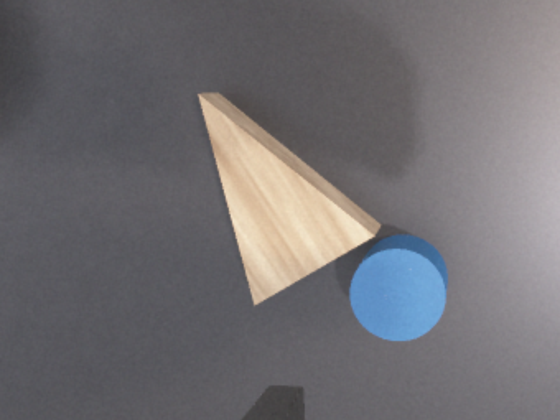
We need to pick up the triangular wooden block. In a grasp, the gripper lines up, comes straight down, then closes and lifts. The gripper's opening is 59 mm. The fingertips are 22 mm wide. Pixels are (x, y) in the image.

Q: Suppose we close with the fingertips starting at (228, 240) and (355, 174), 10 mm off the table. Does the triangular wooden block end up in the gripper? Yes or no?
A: Yes
